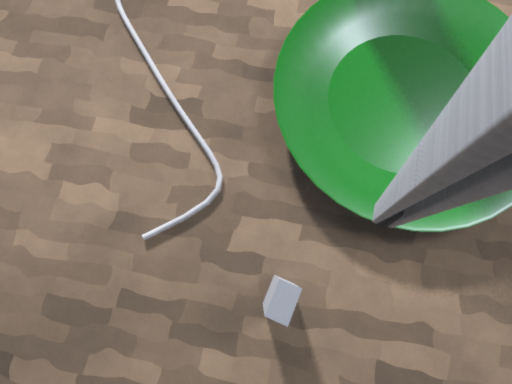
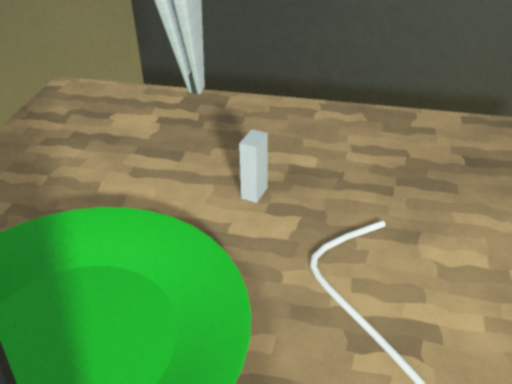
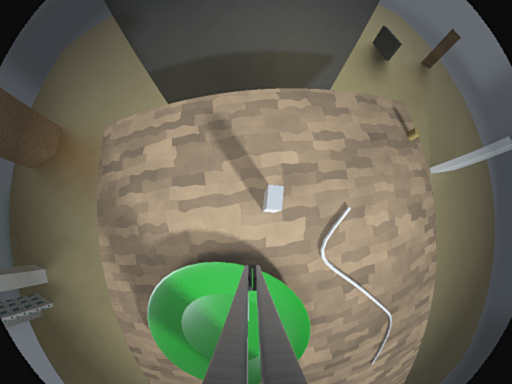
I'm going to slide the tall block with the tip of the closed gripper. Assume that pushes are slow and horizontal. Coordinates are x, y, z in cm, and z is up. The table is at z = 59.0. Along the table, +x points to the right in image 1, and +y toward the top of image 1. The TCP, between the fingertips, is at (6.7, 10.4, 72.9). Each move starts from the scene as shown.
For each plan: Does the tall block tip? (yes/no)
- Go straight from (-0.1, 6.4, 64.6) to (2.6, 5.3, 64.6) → yes
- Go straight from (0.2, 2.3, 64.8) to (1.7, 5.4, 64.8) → yes
